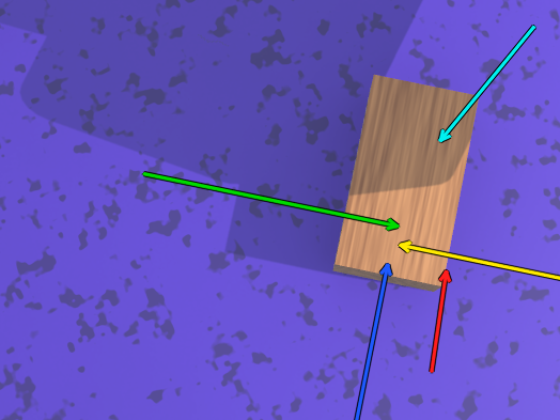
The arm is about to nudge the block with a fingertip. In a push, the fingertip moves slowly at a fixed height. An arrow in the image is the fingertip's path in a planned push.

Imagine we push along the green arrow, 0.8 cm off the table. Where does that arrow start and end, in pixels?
From (144, 173) to (397, 226)

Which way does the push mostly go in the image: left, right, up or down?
right

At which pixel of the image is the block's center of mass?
(404, 185)

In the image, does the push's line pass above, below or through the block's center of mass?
Below it

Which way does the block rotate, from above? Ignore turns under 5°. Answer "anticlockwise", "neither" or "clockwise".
anticlockwise
